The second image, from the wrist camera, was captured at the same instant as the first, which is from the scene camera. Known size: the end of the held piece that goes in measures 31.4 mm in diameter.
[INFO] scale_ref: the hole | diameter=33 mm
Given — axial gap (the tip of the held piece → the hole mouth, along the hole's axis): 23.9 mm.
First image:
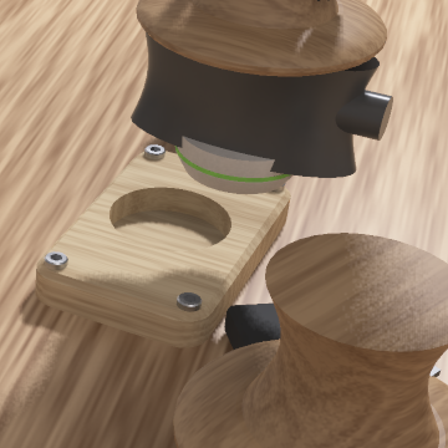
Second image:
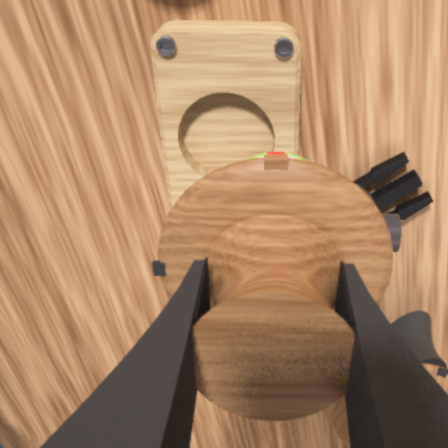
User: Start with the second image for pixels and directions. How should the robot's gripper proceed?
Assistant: Move the held piece 18.7 mm to the left and 4.7 mm toward the viewer. Then push it straight in.
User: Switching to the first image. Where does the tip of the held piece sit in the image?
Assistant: [235, 168]
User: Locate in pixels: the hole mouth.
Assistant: [170, 218]
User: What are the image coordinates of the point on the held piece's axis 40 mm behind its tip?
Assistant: [260, 17]
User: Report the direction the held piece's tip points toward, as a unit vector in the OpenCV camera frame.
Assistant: [-0.04, 0.83, 0.56]
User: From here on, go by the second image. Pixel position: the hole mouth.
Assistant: [226, 140]
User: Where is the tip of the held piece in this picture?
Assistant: [277, 193]
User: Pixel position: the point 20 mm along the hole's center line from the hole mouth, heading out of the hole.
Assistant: [220, 165]
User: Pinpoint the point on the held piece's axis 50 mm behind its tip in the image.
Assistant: [274, 292]
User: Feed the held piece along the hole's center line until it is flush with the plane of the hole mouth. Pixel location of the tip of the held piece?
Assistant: [278, 160]
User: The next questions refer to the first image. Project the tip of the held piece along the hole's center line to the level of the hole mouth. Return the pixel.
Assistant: [223, 248]
